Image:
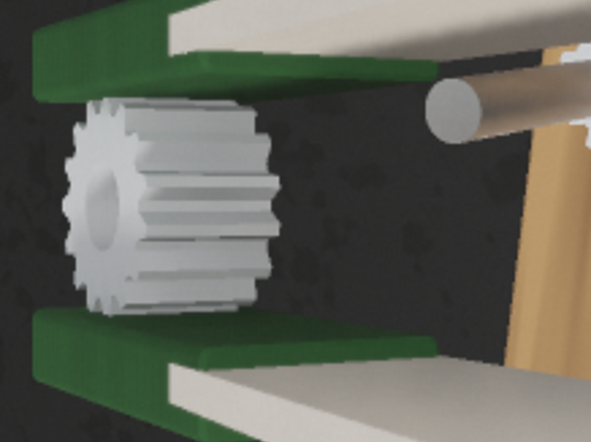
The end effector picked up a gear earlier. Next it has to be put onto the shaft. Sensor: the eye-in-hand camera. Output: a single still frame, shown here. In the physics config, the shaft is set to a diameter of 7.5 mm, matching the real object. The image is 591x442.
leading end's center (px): x=228, y=205
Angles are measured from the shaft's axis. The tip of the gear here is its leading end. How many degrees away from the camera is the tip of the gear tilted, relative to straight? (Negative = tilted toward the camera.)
-19°
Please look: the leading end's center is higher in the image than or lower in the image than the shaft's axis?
lower
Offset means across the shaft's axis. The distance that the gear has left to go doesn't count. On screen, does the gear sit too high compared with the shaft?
No
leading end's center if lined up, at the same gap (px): x=298, y=136
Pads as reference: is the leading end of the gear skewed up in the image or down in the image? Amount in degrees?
0 degrees
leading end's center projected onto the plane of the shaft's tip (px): x=382, y=173
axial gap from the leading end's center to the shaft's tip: 2.7 cm
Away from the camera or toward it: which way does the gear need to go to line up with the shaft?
toward
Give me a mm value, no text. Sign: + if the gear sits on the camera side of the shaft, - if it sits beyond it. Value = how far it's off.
-11
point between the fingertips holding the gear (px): x=131, y=205
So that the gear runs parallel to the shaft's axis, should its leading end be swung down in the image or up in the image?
up
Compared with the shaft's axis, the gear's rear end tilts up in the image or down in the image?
up
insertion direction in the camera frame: [0.70, -0.14, 0.70]
